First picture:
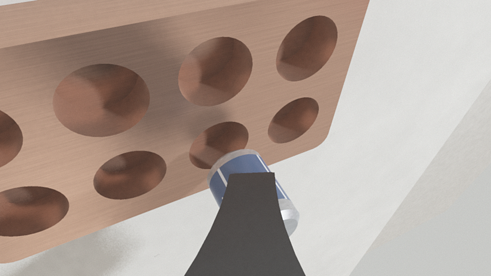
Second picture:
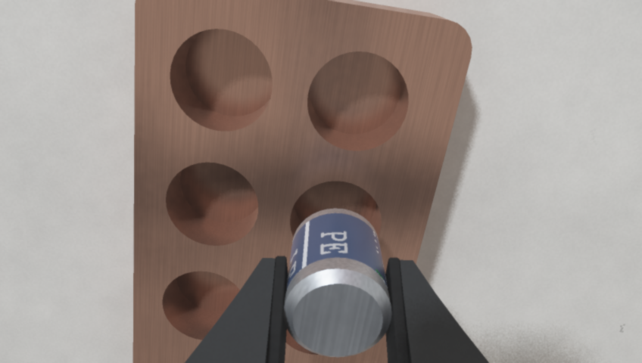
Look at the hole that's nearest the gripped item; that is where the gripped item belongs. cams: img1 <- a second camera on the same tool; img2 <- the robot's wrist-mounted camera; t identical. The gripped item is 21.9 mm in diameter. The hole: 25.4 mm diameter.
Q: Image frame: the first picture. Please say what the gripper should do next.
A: It's lined up and straight, so slide it straight in.
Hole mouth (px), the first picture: (219, 146)
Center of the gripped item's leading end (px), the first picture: (232, 166)
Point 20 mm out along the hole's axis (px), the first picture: (242, 184)
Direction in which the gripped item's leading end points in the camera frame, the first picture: [-0.44, -0.66, 0.61]
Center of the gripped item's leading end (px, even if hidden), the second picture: (335, 243)
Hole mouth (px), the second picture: (335, 223)
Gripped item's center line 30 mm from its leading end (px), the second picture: (337, 318)
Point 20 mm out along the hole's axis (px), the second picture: (336, 261)
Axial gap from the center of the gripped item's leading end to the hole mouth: 11 mm
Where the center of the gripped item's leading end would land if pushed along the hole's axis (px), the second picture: (334, 222)
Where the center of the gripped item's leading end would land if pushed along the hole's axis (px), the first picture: (220, 146)
